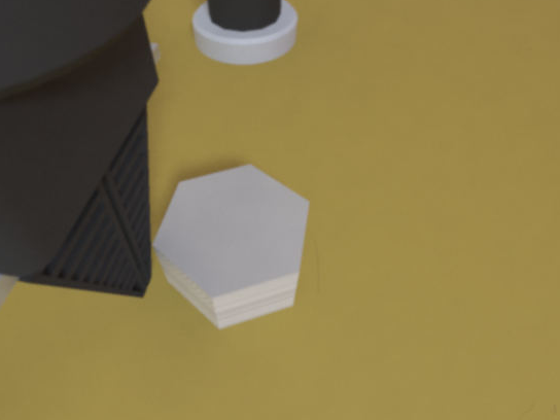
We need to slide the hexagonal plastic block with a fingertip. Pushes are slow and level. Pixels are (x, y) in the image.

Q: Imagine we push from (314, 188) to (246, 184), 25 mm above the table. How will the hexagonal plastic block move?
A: It slides, and turns counterclockwise by about 25° (seen from above).
